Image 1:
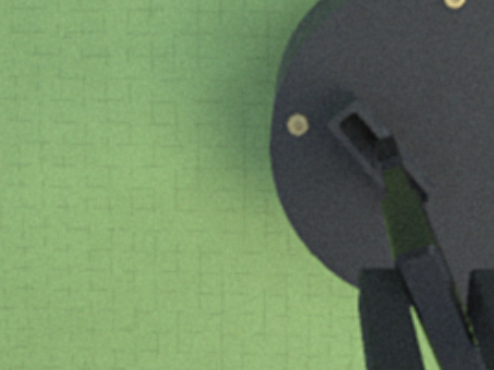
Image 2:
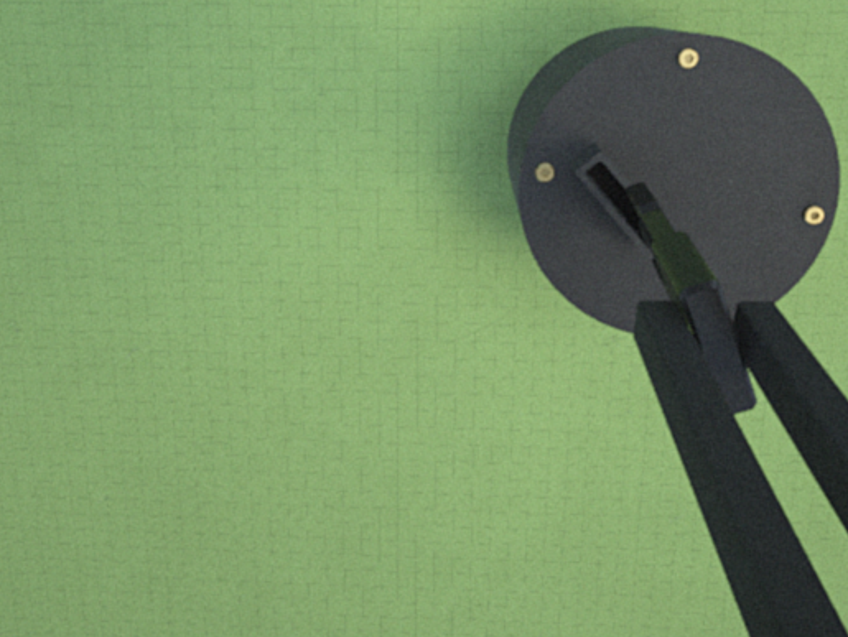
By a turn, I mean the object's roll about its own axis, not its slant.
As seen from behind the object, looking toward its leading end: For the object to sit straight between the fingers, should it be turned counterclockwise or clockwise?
clockwise

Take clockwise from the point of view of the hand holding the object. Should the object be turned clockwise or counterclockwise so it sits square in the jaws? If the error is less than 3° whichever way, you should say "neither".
clockwise

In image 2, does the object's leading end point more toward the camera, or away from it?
away
